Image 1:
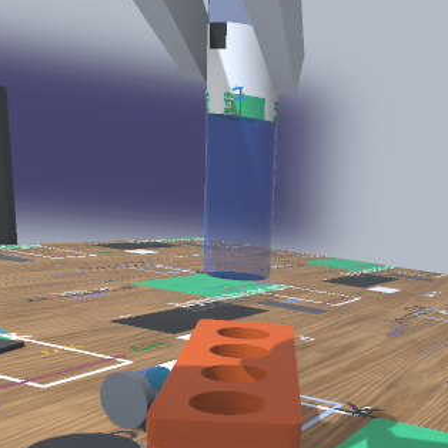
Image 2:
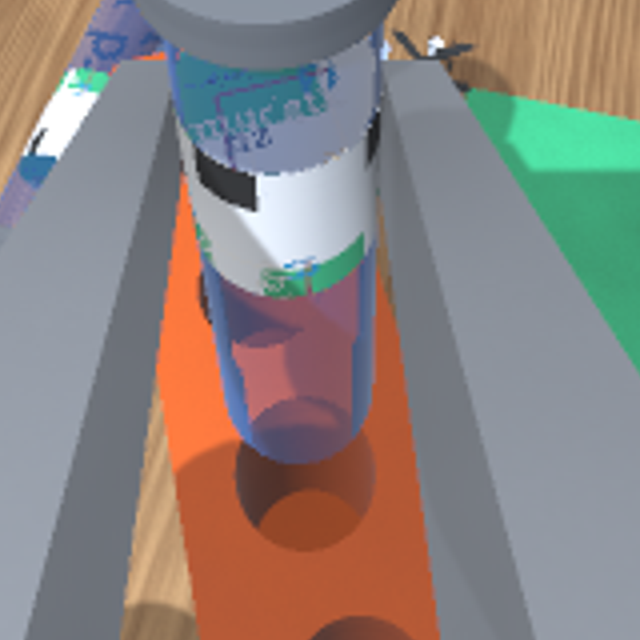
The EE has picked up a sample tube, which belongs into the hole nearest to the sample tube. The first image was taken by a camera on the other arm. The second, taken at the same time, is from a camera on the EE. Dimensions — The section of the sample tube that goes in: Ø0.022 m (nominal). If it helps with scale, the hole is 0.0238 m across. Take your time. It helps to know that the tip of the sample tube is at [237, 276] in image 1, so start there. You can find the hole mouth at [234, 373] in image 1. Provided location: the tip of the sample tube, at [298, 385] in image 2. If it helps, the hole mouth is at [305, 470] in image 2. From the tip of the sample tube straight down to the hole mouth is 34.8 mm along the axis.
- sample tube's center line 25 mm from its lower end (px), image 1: [239, 200]
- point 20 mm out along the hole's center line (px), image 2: [301, 422]
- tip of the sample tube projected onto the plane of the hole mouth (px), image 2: [305, 474]
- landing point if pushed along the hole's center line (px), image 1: [234, 373]
